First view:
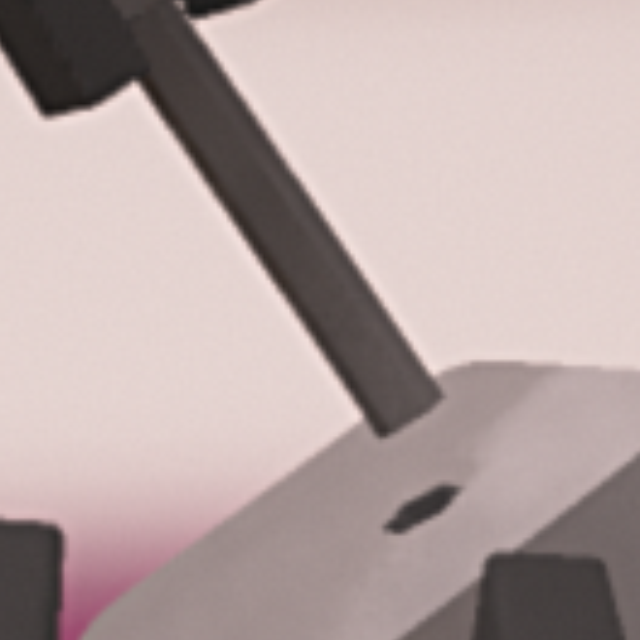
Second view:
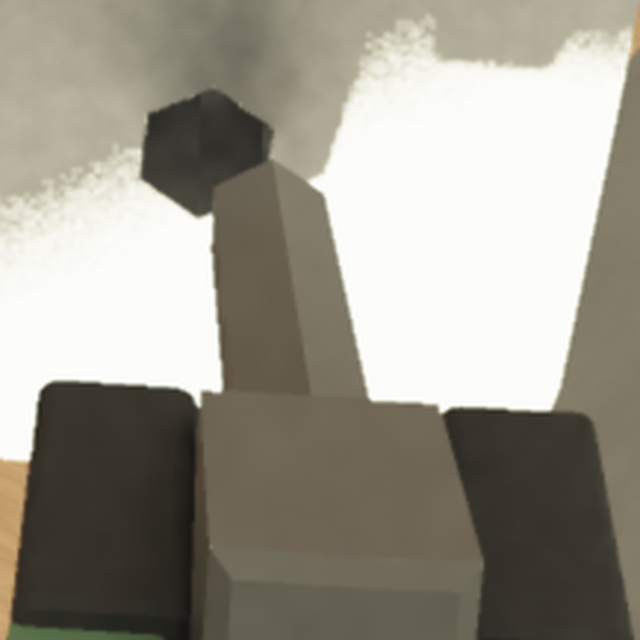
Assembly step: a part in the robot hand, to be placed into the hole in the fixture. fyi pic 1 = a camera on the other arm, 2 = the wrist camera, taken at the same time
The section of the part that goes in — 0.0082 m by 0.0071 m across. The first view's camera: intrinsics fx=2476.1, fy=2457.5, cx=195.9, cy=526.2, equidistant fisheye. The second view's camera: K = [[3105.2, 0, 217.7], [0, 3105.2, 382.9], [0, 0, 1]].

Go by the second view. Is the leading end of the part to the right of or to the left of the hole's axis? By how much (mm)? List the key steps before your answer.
Tip at (267, 221), hole at (205, 155)
Gap along the axis ≈ 8.5 mm
Pushed straight in, it lands at (266, 163)
Its miss has a component of 61.1 px to the right
Scale that way ≈ 15.11 px/mm
Offset = 61.1 / 15.11 = 4.0 mm
=> 4.0 mm right
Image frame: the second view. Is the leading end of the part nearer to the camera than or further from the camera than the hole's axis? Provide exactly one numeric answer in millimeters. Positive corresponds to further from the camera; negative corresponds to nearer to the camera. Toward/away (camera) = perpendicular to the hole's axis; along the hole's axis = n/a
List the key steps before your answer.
The second view: tip at (267, 221), hole at (205, 155)
The first view: tip at (412, 418), hole at (422, 508)
Let g be the gap along the axis, d the offset away from the second view's camera, and s the offset to the right in the second view
s ≈ 4.0 mm
In the second view it looks 4.1 mm out along the axis: 0.43 g + 0.9 d - 0.02 s = 4.1
In the first view it looks 8.5 mm out along the axis: 0.95 g - 0.28 d + 0.14 s = 8.5
Solving: g = 8.5 mm, d = 0.6 mm
=> 0.6
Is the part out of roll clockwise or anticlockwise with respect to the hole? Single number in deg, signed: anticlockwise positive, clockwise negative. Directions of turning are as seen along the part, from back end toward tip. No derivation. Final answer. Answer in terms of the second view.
3
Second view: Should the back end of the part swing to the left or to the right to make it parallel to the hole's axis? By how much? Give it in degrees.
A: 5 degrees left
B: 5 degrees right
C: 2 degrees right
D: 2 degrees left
D
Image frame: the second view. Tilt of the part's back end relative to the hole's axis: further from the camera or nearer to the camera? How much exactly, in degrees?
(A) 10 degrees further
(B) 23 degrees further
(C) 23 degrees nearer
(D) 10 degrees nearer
D
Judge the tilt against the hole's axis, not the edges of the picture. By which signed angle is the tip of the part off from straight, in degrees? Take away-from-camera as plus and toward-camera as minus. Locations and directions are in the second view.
+10°
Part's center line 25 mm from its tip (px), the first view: (275, 215)
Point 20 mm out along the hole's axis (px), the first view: (324, 346)
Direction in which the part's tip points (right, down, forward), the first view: [0.56, 0.82, 0.10]
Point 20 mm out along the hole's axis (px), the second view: (201, 295)
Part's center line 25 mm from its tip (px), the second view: (285, 343)
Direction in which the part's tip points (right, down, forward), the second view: [-0.03, -0.33, 0.95]
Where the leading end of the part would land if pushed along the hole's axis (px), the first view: (452, 485)
